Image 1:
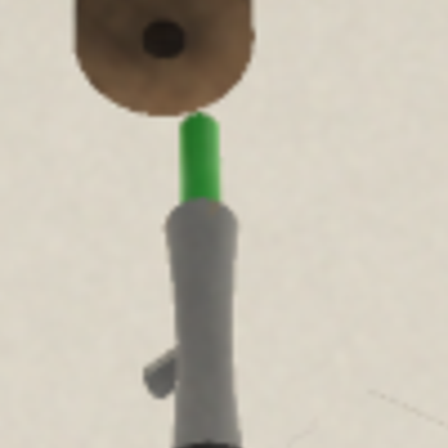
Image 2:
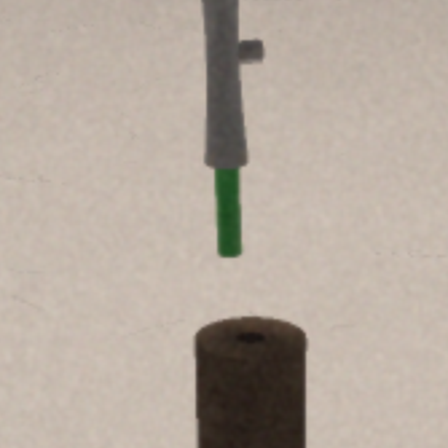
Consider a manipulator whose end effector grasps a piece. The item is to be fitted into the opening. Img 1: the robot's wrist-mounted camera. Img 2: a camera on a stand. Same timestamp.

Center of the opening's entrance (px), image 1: (163, 40)
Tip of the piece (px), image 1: (199, 129)
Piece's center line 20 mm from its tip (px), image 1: (203, 281)
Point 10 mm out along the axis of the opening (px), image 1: (163, 113)
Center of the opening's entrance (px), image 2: (250, 337)
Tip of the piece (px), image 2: (230, 253)
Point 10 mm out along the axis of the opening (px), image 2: (250, 271)
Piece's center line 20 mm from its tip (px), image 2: (224, 114)
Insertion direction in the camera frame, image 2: [-0.01, 0.89, 0.46]
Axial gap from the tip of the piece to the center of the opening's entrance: 12 mm
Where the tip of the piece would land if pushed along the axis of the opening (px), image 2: (231, 334)
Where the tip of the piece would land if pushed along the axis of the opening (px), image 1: (198, 39)
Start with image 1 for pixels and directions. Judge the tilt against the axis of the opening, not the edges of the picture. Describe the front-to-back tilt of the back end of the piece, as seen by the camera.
Leaning toward the camera
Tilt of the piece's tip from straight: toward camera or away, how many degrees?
Away, 2°
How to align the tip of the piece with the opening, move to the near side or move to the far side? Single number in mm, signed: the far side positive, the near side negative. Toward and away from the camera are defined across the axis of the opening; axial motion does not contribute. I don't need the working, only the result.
0
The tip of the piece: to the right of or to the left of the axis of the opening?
Right
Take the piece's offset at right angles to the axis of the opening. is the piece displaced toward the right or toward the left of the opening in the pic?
toward the right
